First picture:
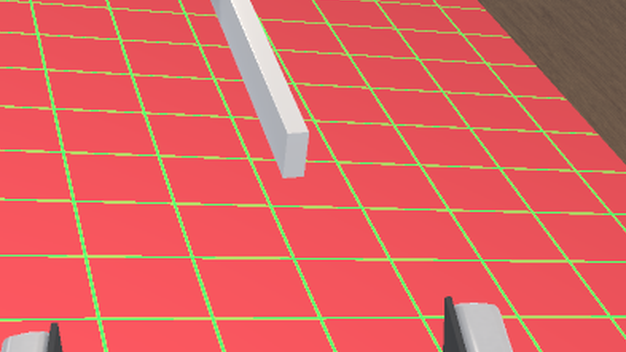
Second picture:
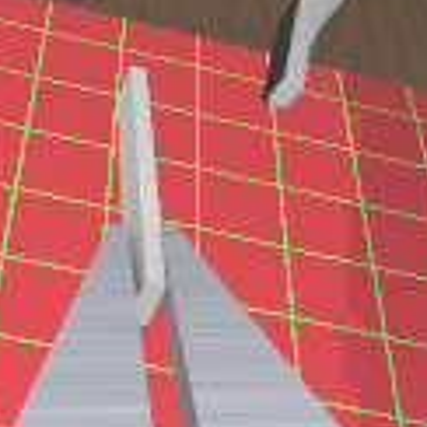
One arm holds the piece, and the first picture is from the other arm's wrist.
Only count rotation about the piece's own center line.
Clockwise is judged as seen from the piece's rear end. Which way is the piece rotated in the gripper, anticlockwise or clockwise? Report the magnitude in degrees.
20° clockwise
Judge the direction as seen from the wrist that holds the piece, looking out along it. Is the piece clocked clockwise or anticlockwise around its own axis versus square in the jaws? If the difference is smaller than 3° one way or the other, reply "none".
clockwise
